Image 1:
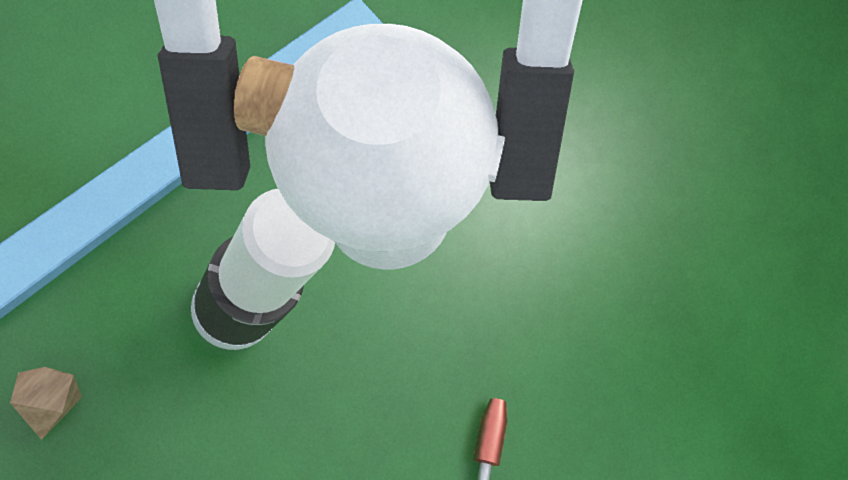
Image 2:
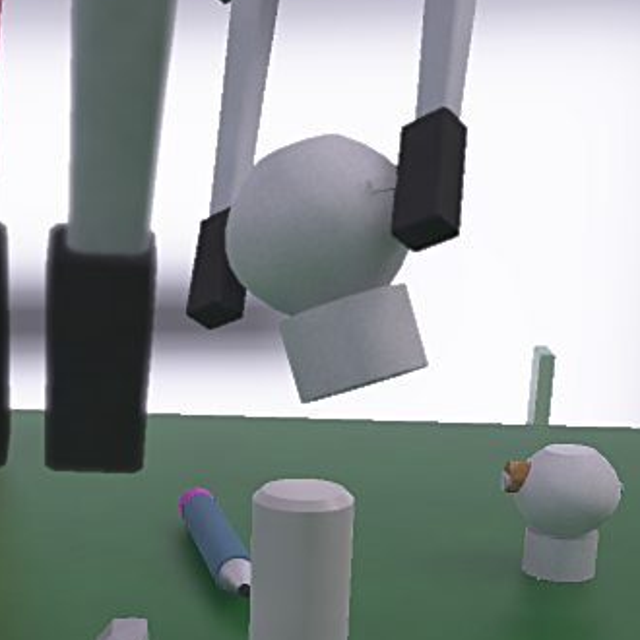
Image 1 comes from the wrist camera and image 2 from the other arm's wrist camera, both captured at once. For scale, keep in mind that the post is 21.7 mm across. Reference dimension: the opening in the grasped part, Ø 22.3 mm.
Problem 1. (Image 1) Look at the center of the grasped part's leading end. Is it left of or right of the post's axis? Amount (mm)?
Right, 15 mm
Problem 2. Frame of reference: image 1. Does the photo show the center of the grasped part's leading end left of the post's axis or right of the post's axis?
Right
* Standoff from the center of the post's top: 24 mm
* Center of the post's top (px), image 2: [303, 489]
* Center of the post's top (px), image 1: [292, 229]
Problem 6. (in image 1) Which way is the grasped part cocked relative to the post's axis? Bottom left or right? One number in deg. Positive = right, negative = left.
+22
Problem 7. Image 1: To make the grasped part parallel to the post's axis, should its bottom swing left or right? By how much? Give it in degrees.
Left, 22°
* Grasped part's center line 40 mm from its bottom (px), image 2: [309, 191]
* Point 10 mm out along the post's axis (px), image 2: [305, 443]
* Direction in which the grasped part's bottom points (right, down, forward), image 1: [-0.02, 0.32, 0.95]
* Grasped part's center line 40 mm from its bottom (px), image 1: [380, 115]
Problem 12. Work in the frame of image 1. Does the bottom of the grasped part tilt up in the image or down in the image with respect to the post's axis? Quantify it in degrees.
0°
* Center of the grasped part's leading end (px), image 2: [364, 386]
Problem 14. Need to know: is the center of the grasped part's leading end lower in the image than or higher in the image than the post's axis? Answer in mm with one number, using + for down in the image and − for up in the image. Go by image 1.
+2
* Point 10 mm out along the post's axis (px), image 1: [302, 214]
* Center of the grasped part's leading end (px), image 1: [388, 209]
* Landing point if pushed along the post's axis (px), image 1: [353, 243]
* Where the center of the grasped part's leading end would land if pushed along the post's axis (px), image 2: [358, 502]
